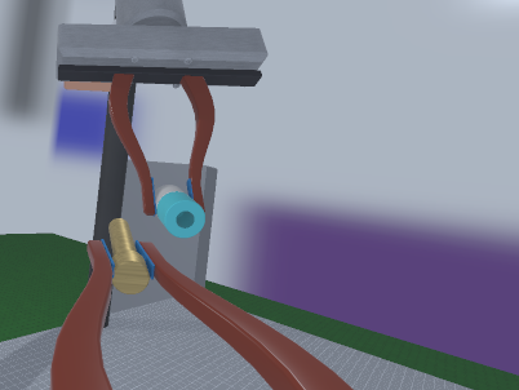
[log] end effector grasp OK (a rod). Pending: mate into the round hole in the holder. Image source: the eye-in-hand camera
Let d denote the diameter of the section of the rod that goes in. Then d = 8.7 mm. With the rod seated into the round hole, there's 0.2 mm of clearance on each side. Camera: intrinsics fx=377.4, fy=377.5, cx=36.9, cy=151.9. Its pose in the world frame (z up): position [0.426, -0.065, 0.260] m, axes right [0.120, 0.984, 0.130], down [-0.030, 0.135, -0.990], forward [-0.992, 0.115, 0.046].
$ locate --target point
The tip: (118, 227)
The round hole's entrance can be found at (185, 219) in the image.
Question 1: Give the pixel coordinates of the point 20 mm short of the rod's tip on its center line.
(123, 249)
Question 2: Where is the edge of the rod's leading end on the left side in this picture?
(108, 227)
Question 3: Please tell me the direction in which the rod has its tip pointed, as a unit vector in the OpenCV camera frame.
[0.11, -0.22, 0.97]
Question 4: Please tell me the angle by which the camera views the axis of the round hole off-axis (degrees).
27 degrees
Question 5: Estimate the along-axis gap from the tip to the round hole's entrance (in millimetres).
27.4 mm
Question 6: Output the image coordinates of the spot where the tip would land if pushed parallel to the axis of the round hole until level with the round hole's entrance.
(110, 206)
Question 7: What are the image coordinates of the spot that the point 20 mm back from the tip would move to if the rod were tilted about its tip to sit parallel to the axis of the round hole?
(127, 247)
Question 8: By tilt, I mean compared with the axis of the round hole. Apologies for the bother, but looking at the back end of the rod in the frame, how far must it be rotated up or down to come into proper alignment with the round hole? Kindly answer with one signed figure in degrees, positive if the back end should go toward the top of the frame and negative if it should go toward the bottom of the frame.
+2°
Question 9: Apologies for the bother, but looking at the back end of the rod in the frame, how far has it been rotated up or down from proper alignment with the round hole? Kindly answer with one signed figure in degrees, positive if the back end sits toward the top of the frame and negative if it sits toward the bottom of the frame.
-2°
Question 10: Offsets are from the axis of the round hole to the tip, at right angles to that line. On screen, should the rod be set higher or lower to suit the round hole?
lower
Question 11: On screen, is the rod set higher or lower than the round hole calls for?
higher
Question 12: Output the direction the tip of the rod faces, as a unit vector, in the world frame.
[-0.94, 0.19, 0.28]
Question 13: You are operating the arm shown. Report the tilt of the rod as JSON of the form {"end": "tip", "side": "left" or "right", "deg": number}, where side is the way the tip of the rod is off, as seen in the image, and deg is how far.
{"end": "tip", "side": "right", "deg": 4}
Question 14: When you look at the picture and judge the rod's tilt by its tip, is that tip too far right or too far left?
The tip is too far right.
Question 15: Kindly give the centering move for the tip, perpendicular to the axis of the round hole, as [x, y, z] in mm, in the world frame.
[5.0, 37.5, -1.4]
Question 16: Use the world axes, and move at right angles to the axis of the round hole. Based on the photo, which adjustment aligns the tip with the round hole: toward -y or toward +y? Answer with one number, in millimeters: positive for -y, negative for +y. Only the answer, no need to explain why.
-37.5
